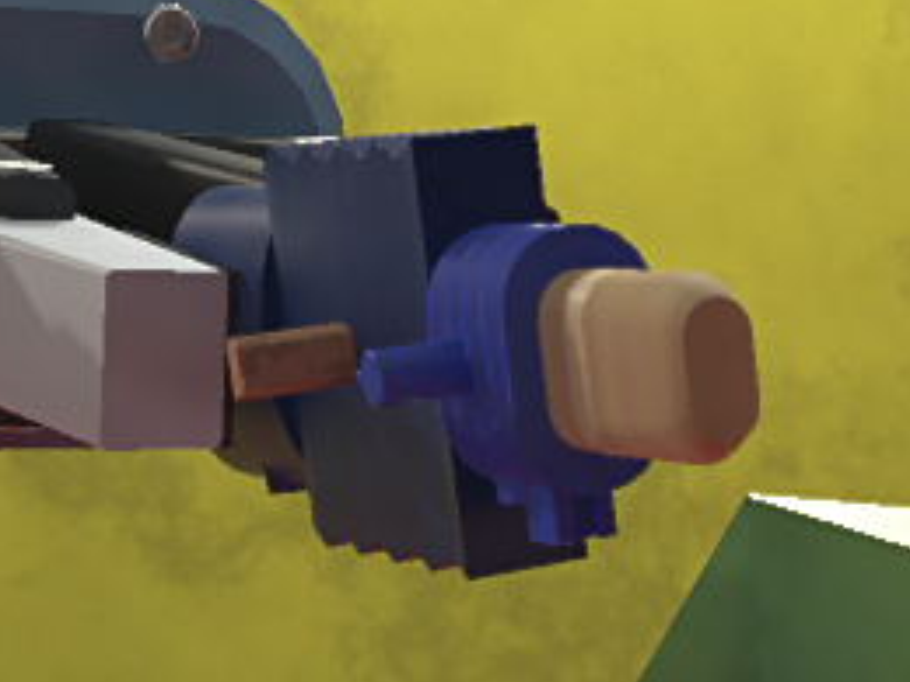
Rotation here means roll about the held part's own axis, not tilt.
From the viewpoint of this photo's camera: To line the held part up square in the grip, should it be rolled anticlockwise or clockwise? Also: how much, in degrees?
8° clockwise
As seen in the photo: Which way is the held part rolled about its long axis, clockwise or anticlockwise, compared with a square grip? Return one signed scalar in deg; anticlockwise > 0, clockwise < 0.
8
